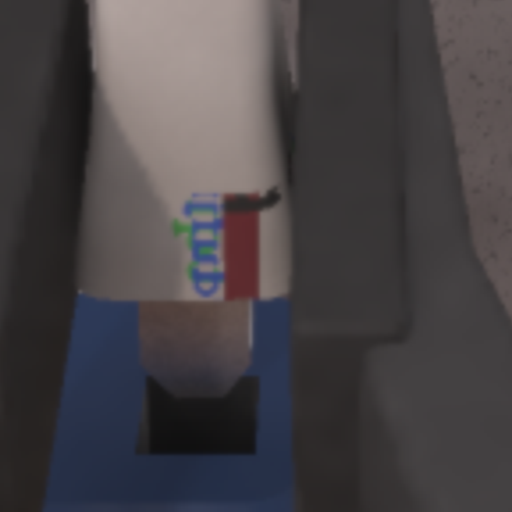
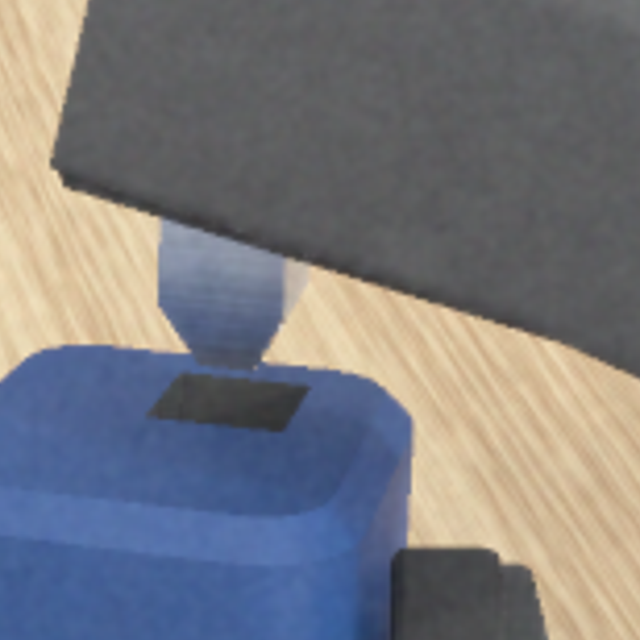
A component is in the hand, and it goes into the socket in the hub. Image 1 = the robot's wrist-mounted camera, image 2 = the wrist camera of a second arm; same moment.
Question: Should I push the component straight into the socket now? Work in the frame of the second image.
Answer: Yes. It's lined up and straight, so slide it straight in.
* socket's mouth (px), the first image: (199,414)
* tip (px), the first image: (200,382)
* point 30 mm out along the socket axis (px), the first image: (189,52)
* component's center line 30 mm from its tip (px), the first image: (190,18)
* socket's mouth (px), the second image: (230,401)
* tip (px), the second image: (232,359)
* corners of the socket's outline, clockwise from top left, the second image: (180,371), (311,385), (283,432), (144,417)
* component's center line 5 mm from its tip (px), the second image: (235,285)
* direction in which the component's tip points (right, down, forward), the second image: [-0.04, 0.97, 0.22]
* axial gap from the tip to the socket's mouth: 2.8 mm
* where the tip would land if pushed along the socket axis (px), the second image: (231,400)
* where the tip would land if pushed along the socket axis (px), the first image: (201,414)

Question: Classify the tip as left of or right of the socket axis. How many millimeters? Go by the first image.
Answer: right, 0.2 mm
